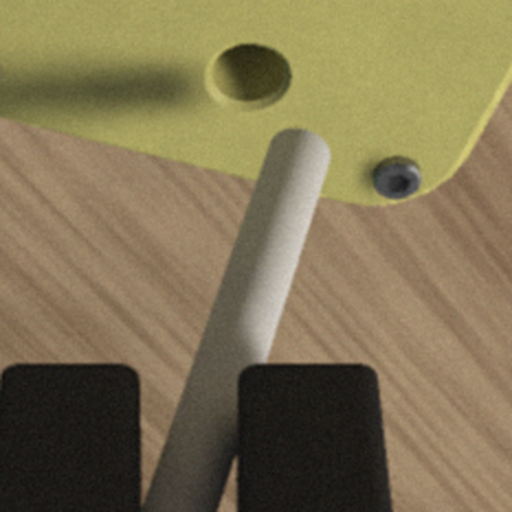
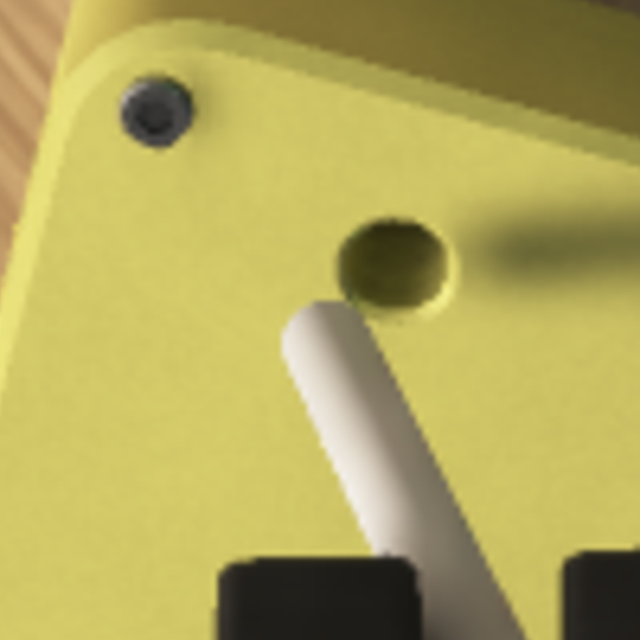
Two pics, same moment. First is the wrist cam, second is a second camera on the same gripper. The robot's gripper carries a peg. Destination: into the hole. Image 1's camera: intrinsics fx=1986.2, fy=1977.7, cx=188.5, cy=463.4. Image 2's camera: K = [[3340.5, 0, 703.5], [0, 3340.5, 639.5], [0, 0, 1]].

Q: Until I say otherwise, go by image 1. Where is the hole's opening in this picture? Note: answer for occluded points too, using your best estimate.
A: (248, 77)

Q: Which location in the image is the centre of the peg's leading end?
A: (299, 152)

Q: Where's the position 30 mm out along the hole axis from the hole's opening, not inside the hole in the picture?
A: (256, 342)

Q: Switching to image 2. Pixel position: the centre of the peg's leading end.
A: (325, 339)

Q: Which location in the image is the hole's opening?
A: (397, 270)

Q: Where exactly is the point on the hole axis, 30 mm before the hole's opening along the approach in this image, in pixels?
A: (392, 550)

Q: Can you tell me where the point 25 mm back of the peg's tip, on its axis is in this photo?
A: (438, 575)

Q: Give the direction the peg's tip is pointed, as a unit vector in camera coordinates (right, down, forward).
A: [-0.31, -0.54, 0.78]

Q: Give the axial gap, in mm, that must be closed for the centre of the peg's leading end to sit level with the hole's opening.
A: 9 mm

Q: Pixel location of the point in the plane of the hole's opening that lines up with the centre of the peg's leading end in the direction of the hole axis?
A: (329, 265)

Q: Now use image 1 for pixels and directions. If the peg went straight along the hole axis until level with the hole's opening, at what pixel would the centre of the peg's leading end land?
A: (295, 81)

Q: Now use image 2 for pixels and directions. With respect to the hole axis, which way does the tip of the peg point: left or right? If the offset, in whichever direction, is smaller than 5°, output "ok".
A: left

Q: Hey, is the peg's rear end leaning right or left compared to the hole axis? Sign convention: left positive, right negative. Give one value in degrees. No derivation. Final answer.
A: -14

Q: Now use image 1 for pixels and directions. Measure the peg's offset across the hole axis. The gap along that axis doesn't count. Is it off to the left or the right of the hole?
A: right

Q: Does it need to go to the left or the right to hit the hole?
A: left

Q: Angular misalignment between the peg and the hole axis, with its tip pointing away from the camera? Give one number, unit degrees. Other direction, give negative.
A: +1

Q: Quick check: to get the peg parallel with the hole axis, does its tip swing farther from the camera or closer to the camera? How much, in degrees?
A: closer, 1°
